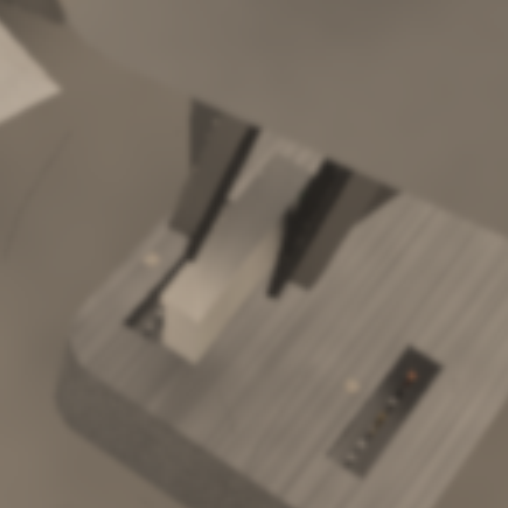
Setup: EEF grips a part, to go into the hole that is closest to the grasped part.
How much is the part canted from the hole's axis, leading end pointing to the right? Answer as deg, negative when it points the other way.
6

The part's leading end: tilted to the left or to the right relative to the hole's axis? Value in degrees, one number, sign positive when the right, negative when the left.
6

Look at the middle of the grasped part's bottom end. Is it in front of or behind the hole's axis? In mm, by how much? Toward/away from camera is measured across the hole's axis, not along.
3 mm in front

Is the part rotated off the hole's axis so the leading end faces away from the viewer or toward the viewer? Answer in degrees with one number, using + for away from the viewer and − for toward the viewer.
16

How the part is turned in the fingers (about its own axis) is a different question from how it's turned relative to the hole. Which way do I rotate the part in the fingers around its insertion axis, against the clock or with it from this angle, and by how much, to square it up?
Against the clock, 14°

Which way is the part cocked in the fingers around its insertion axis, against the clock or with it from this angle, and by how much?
With the clock, 14°

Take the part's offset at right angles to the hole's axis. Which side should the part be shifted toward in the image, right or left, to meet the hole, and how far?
Left, 6 mm
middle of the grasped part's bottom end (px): [229, 289]
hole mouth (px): [185, 281]
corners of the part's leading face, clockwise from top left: [262, 215], [295, 235], [195, 365], [163, 343]
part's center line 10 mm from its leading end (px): [234, 258]
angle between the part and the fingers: 32°
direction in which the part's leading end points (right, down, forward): [0.08, 0.26, 0.96]
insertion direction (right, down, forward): [-0.11, 0.47, 0.87]
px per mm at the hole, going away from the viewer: 5.4
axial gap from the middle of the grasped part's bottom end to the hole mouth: 6 mm
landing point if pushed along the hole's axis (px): [220, 313]
